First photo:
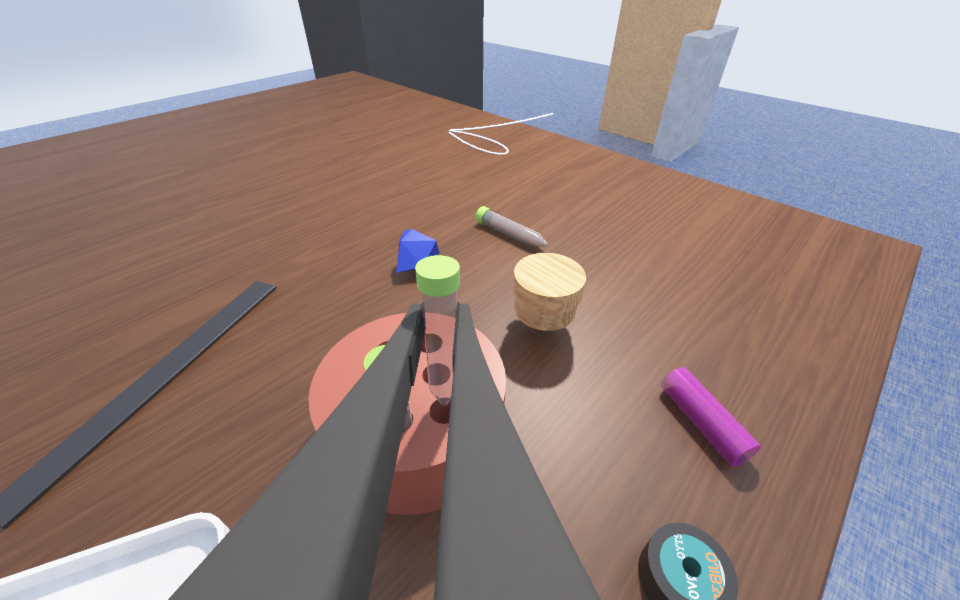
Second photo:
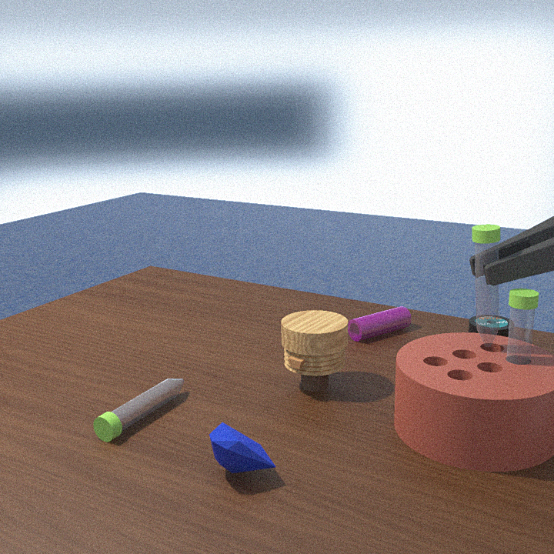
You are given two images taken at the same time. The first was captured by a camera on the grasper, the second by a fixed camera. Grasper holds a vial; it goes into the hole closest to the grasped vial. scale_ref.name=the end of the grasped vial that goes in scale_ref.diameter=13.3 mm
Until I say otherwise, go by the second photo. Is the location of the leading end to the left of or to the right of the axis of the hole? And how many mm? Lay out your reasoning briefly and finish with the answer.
Leading end at (488, 345), hole at (492, 347)
Gap along the axis ≈ 1.4 mm
Pushed straight in, it lands at (487, 348)
Its miss has a component of 4.2 px to the left
Scale that way ≈ 1.69 px/mm
Offset = 4.2 / 1.69 = 2.5 mm
Answer: 2.5 mm left
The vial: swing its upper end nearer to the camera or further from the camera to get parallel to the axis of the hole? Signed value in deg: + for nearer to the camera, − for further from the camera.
-2
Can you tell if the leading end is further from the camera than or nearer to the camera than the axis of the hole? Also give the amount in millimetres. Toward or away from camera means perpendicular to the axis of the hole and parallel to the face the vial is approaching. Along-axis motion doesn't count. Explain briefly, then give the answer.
The second photo: leading end at (488, 345), hole at (492, 347)
The first photo: leading end at (444, 403), hole at (444, 410)
Let g be the gap along the axis, d the offset away from the second photo's camera, and s the offset to the right in the second photo
s ≈ -2.5 mm
In the second photo it looks 0.7 mm out along the axis: 0.93 g + 0.37 d = 0.7
In the first photo it looks 0.2 mm across the axis (right is positive): 0.8 d - 0.6 s = 0.2
Solving: g = 1.4 mm, d = -1.6 mm
Answer: 1.6 mm nearer
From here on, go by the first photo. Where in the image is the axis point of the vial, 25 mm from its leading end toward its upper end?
(442, 365)
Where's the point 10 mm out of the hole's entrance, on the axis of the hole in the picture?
(443, 397)
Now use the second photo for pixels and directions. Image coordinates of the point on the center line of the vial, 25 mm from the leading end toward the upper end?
(487, 308)
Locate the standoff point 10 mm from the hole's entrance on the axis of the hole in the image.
(493, 332)
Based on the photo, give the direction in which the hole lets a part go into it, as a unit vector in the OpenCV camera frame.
[0.02, 0.96, 0.29]
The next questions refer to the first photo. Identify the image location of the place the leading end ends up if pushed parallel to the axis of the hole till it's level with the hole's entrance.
(444, 404)
